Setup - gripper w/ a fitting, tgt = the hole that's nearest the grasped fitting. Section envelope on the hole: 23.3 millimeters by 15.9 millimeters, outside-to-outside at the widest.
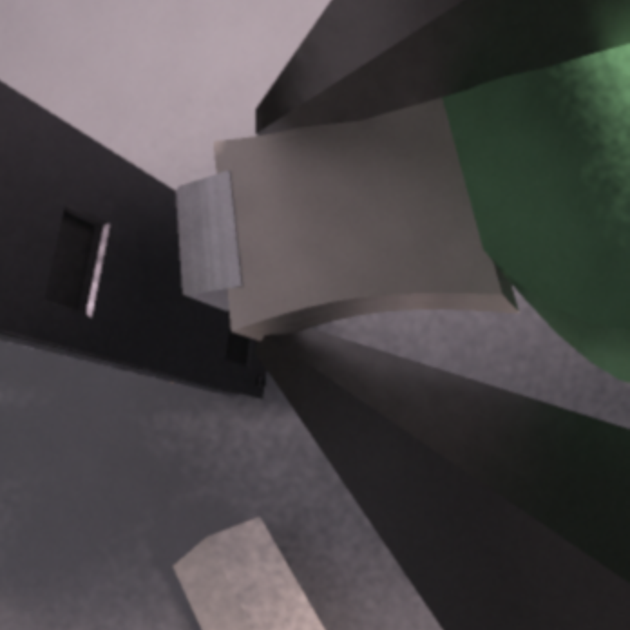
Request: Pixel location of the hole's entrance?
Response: [78, 260]
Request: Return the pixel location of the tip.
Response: [198, 249]
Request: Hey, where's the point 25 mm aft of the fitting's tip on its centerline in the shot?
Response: [320, 221]
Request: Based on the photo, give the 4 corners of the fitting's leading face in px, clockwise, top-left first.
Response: [175, 190], [211, 211], [220, 308], [182, 294]
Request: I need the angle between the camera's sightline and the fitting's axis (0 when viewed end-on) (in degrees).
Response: 63
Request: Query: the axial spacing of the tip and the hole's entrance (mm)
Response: 36
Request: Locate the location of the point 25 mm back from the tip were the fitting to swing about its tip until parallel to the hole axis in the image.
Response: [321, 253]
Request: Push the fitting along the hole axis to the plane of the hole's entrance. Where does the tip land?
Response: [70, 245]
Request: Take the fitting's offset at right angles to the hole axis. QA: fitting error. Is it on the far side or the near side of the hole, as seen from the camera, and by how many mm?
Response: Near side, 3 mm
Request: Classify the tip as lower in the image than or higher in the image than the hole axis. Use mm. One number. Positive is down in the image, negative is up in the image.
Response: -4
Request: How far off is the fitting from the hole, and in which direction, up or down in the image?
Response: 4 mm up
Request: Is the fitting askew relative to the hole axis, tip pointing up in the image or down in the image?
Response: Down
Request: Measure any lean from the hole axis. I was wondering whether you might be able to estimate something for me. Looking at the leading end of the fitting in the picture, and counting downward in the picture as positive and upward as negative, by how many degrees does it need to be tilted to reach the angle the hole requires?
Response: -14°
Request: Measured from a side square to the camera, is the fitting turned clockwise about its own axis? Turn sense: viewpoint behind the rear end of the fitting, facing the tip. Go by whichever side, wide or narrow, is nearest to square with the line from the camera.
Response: Yes
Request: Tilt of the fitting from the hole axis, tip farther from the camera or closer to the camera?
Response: Closer
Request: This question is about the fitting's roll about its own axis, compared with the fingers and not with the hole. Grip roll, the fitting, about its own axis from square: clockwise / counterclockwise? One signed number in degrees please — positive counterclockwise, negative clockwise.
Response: -16
